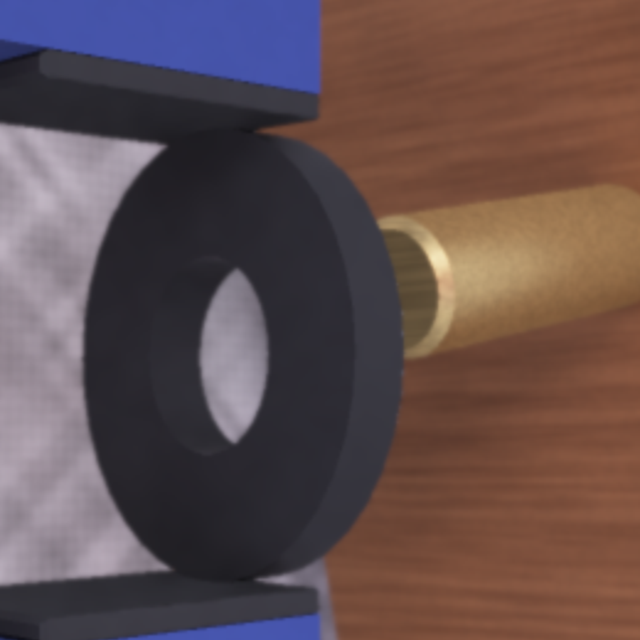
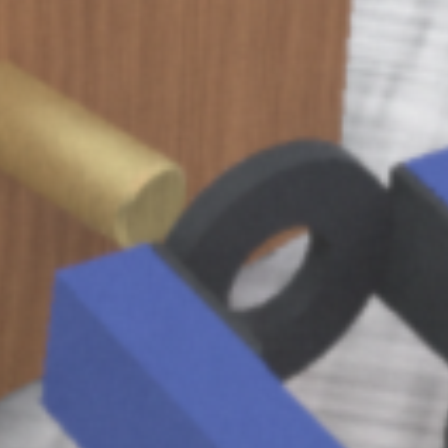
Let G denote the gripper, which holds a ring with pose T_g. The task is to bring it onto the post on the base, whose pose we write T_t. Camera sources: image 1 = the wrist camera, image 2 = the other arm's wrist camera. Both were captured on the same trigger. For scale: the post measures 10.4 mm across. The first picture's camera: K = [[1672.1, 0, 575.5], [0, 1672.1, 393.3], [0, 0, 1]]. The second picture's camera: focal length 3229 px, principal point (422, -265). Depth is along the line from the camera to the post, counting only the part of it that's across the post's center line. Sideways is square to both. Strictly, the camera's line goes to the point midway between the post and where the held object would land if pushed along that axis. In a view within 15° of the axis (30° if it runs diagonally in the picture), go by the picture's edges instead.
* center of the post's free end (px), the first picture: (392, 289)
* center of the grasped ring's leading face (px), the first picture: (258, 356)
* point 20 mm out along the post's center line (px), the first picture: (173, 332)
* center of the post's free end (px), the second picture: (155, 209)
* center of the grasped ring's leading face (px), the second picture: (258, 258)
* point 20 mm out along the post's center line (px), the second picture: (289, 292)
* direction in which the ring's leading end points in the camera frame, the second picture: [-0.60, -0.44, 0.67]
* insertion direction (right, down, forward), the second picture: [-0.74, -0.34, 0.58]
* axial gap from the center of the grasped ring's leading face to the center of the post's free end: 0.0128 m
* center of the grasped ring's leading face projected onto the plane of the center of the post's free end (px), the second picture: (173, 206)
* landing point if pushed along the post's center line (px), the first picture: (390, 327)
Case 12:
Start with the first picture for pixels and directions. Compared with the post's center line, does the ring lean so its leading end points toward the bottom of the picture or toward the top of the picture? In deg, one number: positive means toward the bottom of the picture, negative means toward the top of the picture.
10.9
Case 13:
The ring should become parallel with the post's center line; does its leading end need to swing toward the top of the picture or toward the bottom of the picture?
up
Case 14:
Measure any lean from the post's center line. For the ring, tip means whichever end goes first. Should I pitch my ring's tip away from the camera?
Yes.
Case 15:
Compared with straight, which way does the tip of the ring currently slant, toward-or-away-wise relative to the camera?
Toward the camera
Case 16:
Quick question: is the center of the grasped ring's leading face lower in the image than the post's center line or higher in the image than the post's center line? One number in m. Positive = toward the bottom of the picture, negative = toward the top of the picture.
0.0026
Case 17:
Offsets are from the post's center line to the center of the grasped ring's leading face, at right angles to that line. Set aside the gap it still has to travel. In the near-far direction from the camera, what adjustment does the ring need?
Move it nearer the camera.
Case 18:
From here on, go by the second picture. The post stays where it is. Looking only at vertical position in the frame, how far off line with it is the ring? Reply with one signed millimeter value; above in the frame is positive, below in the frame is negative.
+1.3 mm
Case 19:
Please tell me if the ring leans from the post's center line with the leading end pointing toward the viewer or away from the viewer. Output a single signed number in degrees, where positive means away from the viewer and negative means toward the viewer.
5.2
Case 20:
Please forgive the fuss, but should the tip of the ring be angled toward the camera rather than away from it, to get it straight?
Yes
